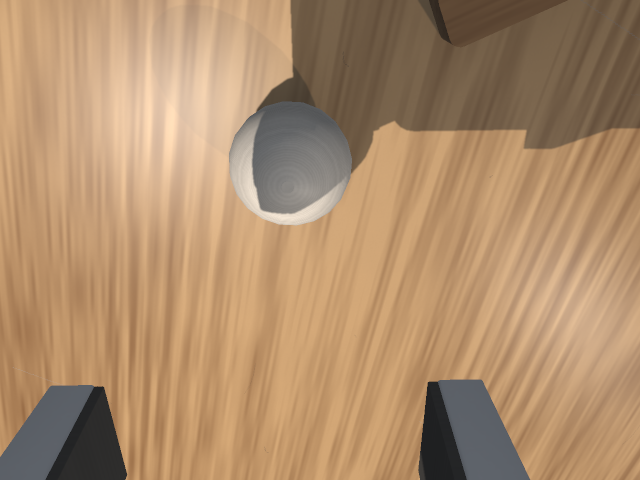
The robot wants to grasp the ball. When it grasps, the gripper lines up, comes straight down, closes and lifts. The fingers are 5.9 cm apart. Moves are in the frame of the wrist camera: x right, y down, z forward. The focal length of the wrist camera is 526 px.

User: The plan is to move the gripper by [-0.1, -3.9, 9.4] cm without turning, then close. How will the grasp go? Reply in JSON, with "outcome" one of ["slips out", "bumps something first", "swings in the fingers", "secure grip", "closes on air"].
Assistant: {"outcome": "slips out"}

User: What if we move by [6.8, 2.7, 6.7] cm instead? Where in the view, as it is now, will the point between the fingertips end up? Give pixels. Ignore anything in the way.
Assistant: [503, 440]

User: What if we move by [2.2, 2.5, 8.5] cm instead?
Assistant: [355, 413]

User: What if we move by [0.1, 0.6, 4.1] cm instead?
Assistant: [287, 398]
